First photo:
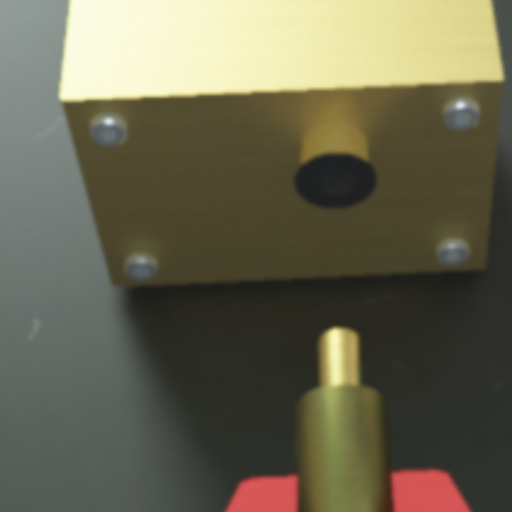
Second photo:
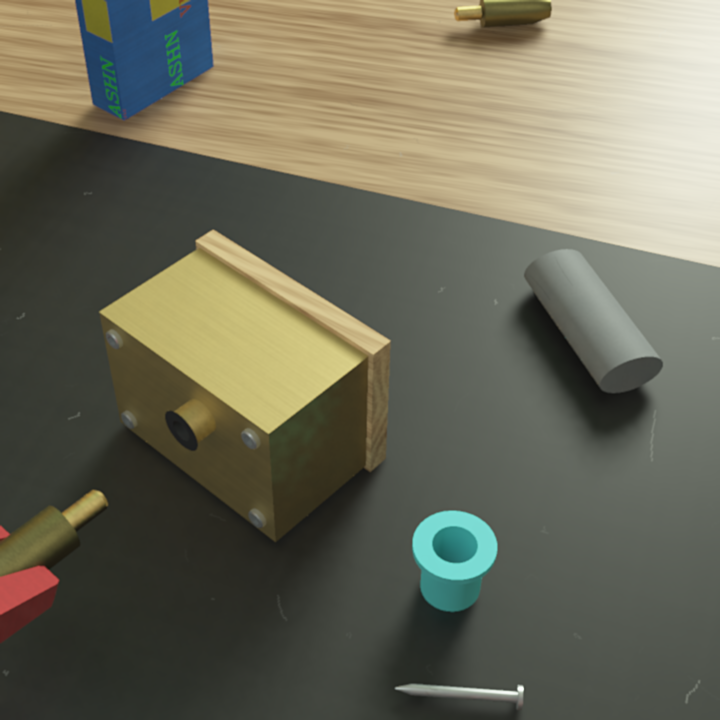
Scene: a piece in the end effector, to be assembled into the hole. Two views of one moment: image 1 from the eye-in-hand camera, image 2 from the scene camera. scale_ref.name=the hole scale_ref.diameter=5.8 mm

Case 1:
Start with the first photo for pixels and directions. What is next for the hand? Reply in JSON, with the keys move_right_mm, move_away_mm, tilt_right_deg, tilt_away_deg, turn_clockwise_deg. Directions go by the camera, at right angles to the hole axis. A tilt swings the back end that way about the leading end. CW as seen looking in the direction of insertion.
{"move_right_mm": 0.6, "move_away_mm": -3.4, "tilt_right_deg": 1, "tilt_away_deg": -2, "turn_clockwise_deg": 0}

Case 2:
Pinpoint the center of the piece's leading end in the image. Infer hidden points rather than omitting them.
[339, 337]

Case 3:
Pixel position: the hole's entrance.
[335, 181]

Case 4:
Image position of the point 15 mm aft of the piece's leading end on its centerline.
[343, 435]

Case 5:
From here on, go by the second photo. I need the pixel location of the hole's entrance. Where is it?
[181, 430]

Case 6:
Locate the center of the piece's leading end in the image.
[102, 497]

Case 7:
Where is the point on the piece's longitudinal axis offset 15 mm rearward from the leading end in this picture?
[49, 537]

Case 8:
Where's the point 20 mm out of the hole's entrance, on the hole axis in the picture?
[116, 478]

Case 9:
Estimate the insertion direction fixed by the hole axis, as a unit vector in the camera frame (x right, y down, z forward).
[0.67, -0.52, 0.53]

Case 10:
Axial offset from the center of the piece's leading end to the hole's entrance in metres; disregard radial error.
0.0245 m

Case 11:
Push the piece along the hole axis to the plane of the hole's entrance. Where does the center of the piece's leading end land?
[181, 438]

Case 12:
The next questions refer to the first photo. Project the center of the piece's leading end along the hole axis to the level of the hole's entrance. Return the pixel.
[332, 197]

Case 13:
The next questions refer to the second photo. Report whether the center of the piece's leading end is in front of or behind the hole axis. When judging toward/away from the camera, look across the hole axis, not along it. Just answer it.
Behind

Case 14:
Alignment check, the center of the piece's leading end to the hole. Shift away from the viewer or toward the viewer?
Toward
